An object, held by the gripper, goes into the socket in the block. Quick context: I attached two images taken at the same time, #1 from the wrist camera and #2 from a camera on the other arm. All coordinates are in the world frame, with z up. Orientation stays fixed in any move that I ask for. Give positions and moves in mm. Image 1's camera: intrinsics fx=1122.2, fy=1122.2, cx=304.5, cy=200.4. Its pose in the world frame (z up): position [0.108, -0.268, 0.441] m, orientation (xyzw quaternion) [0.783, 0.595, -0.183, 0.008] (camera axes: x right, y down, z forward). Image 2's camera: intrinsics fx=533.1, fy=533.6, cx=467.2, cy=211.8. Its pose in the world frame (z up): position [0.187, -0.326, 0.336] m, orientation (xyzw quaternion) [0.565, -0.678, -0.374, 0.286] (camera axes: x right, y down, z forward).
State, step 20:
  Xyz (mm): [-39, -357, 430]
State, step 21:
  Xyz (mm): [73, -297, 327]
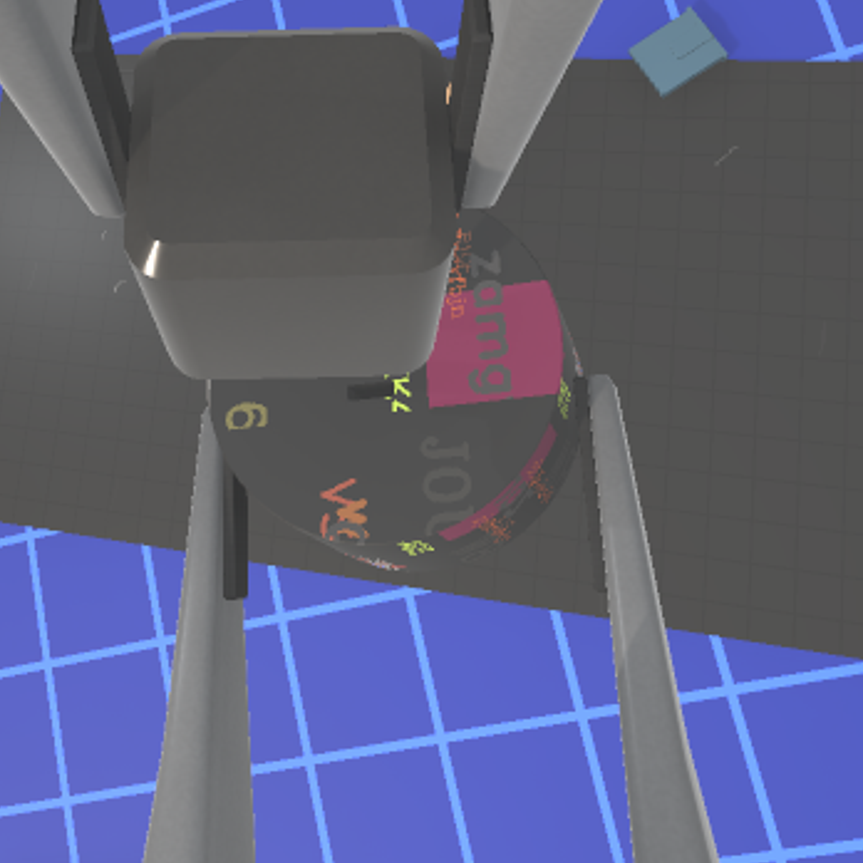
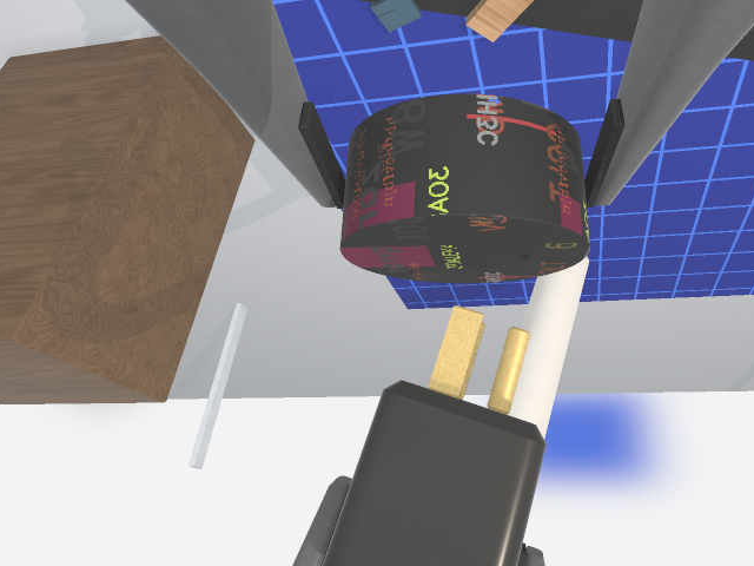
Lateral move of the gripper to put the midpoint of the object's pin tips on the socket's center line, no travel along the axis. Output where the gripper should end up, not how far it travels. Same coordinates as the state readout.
[73, -297, 327]
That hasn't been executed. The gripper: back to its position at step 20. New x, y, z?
[-39, -357, 430]
